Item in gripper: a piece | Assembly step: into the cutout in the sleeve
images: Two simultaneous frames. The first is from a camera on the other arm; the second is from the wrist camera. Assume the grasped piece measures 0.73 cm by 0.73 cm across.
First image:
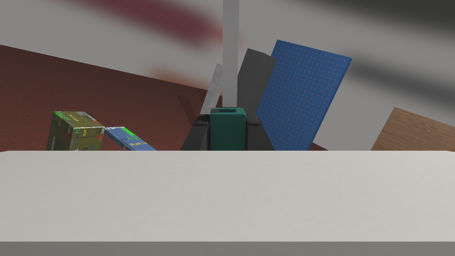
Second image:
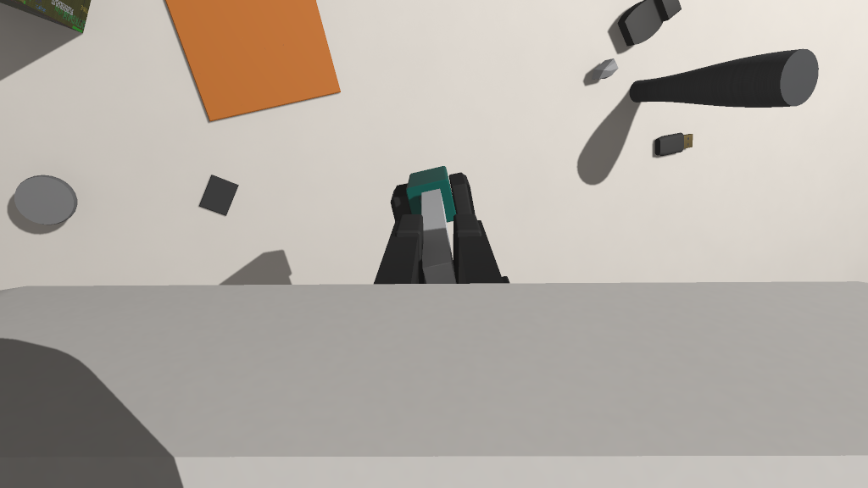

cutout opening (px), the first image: (227, 110)
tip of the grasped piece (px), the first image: (229, 105)
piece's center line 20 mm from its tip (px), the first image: (229, 66)
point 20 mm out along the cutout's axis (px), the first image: (227, 70)
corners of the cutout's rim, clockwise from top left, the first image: (219, 109), (235, 109), (236, 112), (219, 112)
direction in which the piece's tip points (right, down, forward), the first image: [-0.01, 0.95, 0.31]
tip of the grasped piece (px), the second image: (432, 199)
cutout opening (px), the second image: (431, 204)
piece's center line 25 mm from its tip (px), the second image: (434, 219)
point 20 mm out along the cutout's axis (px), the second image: (431, 218)
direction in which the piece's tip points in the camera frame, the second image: [-0.03, -0.36, 0.93]
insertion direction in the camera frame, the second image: [-0.01, -0.32, 0.95]
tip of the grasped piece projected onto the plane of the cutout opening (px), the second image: (432, 198)
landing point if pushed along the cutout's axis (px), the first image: (229, 109)
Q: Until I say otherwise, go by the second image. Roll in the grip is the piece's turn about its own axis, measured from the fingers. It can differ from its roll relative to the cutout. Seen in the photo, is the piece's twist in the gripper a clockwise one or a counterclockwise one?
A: It's a counterclockwise twist.
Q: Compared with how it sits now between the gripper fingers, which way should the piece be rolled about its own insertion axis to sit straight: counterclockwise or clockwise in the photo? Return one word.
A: clockwise
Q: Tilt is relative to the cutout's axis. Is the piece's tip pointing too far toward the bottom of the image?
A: No
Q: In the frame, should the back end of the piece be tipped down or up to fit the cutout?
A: up
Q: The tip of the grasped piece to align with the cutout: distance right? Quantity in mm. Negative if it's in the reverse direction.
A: -0.5
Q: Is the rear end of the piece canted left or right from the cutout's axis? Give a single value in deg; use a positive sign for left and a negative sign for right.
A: -1
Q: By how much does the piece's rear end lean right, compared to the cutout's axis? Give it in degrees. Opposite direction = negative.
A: 1
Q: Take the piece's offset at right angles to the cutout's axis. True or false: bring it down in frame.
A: True
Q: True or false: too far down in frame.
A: False
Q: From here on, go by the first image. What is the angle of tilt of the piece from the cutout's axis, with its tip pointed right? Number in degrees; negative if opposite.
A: -1
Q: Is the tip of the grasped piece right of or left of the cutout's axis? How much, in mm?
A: right, 1.0 mm
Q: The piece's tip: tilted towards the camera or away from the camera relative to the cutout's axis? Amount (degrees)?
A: away, 3°
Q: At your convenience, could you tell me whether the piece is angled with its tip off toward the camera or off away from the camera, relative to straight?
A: Away
